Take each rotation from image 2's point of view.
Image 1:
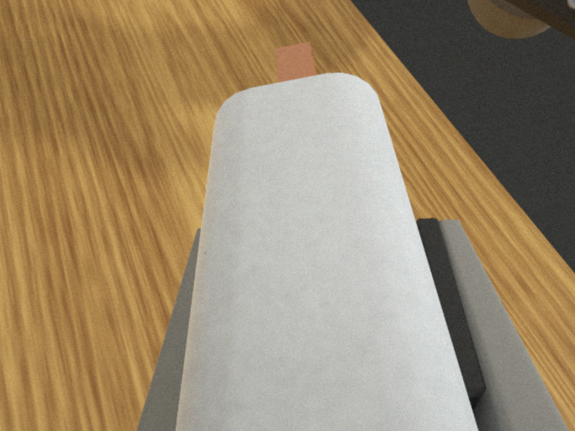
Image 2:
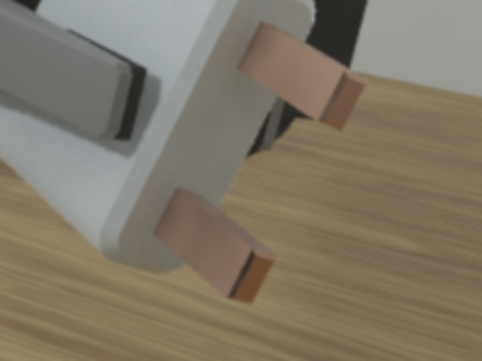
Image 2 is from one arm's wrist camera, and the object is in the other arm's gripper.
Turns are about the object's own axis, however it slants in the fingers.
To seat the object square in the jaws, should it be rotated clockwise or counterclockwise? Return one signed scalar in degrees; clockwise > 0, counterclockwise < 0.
-12
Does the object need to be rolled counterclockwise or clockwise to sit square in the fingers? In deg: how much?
12 degrees counterclockwise
